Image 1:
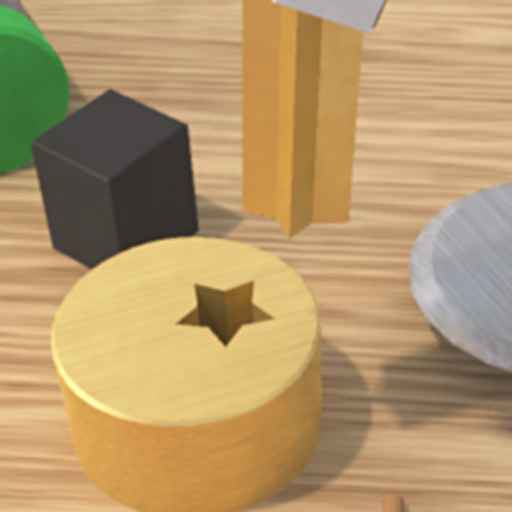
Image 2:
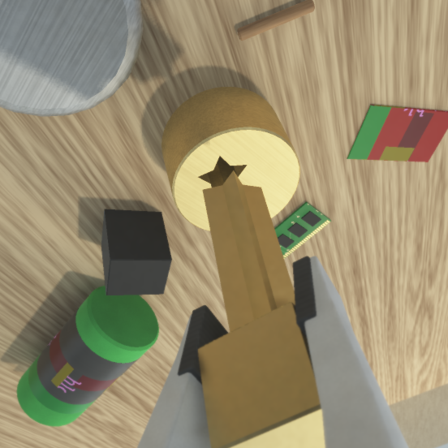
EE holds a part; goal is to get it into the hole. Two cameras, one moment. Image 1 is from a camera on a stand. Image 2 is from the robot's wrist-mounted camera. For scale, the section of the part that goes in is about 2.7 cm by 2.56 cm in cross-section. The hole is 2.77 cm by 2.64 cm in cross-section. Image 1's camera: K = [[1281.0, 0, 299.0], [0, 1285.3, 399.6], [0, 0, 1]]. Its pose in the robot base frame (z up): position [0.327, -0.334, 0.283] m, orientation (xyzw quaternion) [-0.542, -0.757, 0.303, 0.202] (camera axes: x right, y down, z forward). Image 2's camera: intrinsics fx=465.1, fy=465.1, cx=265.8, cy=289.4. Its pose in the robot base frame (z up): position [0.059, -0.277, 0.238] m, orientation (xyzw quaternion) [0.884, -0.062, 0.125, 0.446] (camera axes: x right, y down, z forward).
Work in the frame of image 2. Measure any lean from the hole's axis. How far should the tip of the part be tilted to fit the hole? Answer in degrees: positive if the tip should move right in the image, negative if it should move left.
-4°
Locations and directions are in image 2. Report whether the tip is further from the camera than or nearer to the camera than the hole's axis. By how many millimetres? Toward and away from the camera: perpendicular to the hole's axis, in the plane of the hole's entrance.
21 mm nearer
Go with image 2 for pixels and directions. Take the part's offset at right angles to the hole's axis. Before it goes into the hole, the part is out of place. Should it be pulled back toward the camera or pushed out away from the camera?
Pushed out
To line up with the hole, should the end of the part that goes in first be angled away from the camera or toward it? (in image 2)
toward
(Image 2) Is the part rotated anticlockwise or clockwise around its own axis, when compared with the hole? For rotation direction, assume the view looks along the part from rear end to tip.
clockwise
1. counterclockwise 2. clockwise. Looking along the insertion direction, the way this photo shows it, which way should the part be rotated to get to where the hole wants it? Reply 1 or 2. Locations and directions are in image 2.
1
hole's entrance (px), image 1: (224, 310)
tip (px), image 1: (297, 209)
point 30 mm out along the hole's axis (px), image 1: (217, 225)
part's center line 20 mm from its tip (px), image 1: (300, 141)
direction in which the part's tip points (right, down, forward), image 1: [-0.03, 0.72, 0.70]
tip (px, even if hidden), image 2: (231, 194)
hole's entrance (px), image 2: (223, 177)
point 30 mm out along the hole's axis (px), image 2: (237, 214)
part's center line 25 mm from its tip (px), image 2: (240, 231)
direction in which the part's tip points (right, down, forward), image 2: [-0.21, -0.77, 0.61]
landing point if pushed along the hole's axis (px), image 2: (214, 145)
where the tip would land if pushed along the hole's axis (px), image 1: (301, 318)
